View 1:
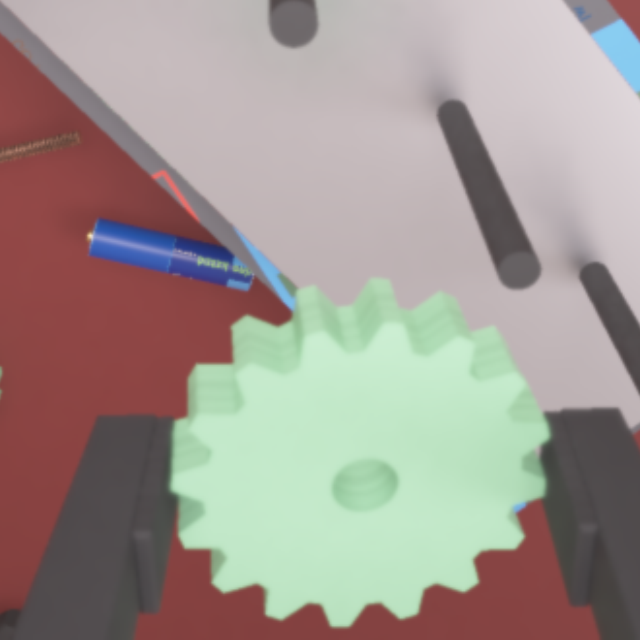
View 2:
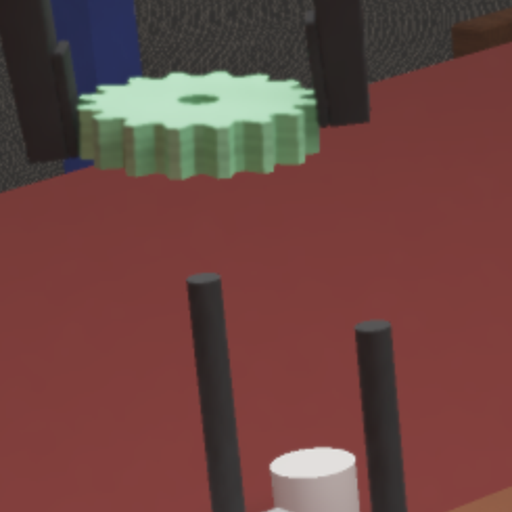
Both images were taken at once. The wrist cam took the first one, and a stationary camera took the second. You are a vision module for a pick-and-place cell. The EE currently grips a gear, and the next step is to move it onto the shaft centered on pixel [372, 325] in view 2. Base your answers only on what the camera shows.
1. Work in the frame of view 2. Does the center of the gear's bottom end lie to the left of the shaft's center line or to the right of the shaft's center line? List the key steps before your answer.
Leading end at (200, 149), shaft at (372, 325)
Gap along the axis ≈ 35.5 mm
Pushed straight on, it lands at (220, 338)
Its miss has a component of 152.8 px to the left
Scale that way ≈ 5.46 px/mm
Offset = 152.8 / 5.46 = 28.0 mm
Answer: left
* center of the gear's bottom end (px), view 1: (353, 433)
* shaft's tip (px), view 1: (519, 271)
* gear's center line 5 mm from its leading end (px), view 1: (359, 461)
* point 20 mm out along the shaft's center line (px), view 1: (552, 347)
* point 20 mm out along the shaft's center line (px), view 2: (363, 219)
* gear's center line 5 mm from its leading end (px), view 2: (199, 121)
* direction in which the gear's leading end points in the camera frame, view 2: [0.01, 0.94, 0.35]
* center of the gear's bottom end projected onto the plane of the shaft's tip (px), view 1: (336, 280)
